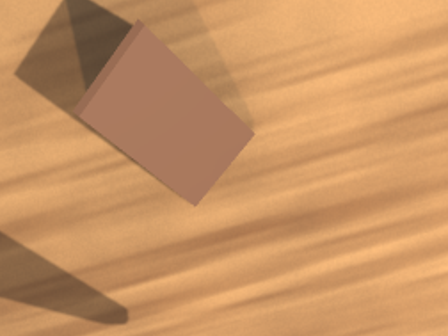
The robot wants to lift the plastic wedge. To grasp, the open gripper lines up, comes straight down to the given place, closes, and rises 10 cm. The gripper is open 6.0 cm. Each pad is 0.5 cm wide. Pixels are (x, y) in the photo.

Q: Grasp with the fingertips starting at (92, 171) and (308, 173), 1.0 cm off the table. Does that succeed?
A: No.
